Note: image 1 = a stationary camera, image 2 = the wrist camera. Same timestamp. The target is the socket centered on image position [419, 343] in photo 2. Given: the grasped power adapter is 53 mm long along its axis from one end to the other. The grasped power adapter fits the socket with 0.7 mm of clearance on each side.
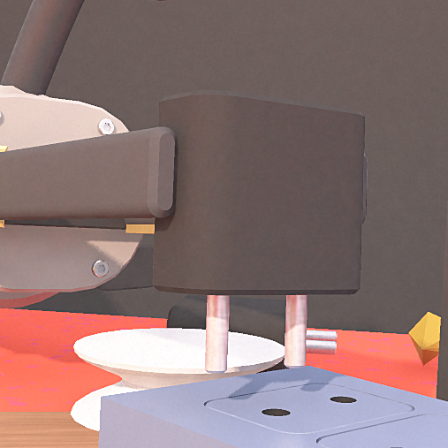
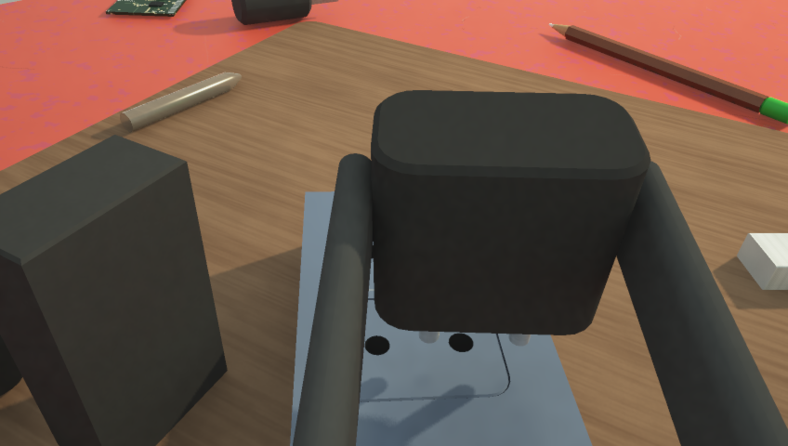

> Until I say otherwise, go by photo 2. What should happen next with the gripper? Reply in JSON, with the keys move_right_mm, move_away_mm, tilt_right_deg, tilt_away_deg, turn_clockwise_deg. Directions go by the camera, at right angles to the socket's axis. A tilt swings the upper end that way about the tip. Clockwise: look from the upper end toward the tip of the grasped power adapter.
{"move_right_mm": -11.5, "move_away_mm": 2.5, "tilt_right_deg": 1, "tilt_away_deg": 5, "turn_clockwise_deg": -6}
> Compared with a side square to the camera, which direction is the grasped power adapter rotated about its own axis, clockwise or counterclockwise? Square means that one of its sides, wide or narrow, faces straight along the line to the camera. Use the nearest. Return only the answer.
counterclockwise
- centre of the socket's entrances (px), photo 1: (310, 405)
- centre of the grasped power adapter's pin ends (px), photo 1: (256, 369)
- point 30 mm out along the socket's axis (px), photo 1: (318, 258)
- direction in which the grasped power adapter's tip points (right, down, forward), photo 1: [-0.03, 1.00, -0.04]
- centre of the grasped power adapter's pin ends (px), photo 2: (473, 337)
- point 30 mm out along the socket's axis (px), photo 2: (430, 240)
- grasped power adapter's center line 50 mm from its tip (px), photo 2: (504, 141)
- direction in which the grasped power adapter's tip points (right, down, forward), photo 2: [-0.01, 0.74, 0.67]
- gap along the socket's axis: 0.0076 m
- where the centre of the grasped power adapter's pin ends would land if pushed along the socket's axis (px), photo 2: (469, 361)
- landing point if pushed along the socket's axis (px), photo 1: (254, 407)
